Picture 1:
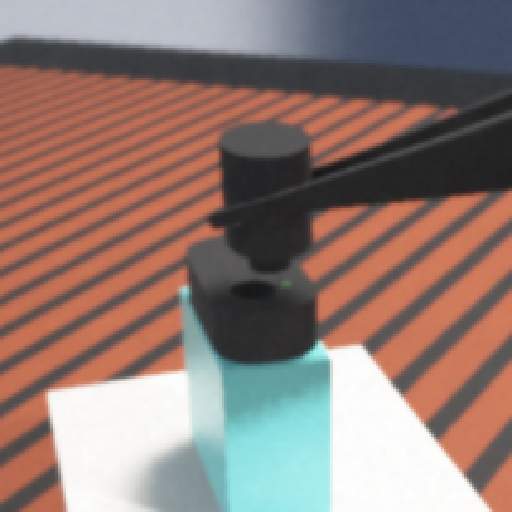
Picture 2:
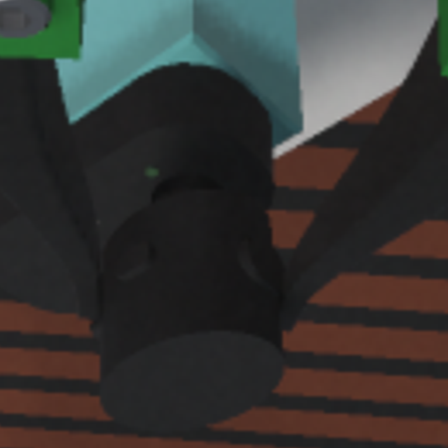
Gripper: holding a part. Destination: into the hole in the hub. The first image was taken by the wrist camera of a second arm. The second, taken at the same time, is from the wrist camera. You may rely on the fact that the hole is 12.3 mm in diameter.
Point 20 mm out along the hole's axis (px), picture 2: (187, 293)
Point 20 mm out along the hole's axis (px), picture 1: (249, 215)
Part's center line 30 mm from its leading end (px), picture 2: (189, 366)
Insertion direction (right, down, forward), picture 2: [0.09, -0.77, 0.63]
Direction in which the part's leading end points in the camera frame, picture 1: [0.09, 0.86, 0.51]
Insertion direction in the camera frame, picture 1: [0.07, 0.87, 0.48]
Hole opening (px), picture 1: (252, 289)
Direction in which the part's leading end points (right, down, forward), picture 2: [0.04, -0.77, 0.63]
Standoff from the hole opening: 7 mm
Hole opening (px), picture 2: (188, 199)
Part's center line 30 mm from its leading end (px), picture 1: (264, 150)

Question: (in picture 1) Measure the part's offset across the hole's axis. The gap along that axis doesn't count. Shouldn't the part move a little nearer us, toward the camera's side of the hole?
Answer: No

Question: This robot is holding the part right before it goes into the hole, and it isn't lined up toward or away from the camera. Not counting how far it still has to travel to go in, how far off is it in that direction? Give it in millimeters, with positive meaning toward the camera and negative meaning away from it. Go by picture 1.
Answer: +2 mm

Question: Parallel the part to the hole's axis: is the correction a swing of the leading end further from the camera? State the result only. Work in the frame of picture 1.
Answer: No

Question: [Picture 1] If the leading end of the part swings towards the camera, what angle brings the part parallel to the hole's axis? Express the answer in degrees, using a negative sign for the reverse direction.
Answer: 2.0
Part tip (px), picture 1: (270, 265)
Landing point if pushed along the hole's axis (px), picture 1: (271, 291)
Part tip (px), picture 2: (183, 211)
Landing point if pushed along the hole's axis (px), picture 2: (184, 178)

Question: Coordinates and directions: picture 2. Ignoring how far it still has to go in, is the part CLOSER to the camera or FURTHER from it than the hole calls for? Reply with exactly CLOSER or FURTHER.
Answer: CLOSER

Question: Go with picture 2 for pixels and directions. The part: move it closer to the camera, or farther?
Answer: Farther
